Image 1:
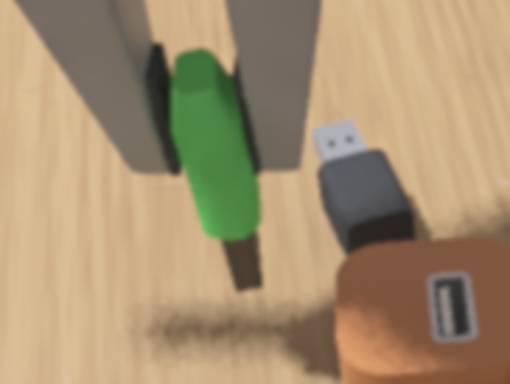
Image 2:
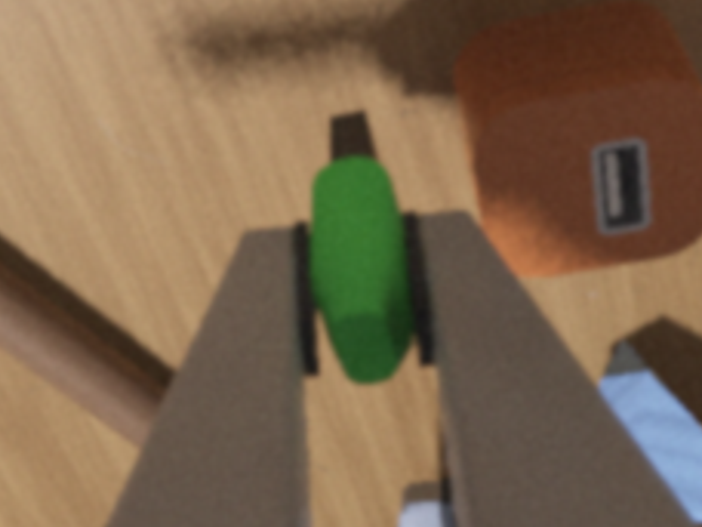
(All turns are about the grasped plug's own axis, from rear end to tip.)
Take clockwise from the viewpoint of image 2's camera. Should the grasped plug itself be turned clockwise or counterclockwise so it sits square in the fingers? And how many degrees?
8.9 degrees clockwise

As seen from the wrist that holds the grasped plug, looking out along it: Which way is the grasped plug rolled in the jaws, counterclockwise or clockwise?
counterclockwise

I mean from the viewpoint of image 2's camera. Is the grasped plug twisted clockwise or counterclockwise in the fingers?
counterclockwise

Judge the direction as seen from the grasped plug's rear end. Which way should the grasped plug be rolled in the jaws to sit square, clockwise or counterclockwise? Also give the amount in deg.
8.9 degrees clockwise

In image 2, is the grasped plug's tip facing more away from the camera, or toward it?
away
